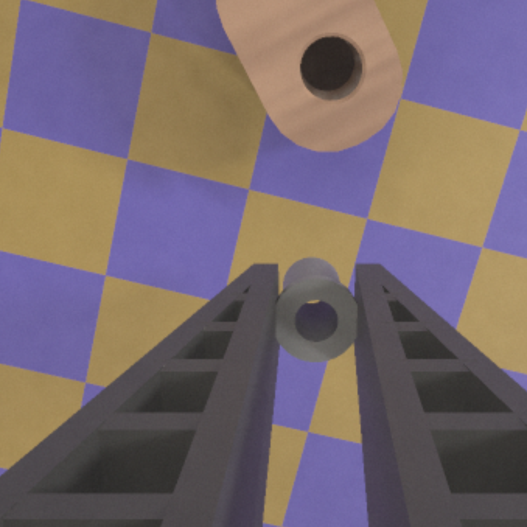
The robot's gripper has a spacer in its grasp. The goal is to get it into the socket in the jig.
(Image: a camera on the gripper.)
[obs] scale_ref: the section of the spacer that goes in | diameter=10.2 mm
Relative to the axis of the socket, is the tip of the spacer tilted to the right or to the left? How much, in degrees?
Left, 1°

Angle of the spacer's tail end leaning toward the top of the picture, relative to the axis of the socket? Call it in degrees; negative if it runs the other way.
1

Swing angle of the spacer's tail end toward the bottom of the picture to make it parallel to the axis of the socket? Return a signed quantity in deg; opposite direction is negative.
1

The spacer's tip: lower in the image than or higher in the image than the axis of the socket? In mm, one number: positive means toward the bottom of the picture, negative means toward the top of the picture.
37
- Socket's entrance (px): (331, 68)
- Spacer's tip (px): (311, 284)
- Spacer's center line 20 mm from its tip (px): (316, 319)
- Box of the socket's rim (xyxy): [300, 36, 362, 100]
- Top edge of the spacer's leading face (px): (311, 257)
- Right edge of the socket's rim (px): (362, 68)
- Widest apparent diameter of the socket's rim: 65 px
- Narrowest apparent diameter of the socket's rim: 62 px
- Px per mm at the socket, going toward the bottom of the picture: 6.2
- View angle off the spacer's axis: 16°
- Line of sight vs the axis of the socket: 3°
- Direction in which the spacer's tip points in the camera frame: [-0.05, -0.30, 0.95]

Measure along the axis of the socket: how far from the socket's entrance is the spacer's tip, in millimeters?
Unclear when looking along the axis: roughly 0 to 4 mm. A look from the side would settle it.
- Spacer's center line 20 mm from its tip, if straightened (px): (313, 321)
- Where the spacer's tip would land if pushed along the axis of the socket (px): (311, 284)
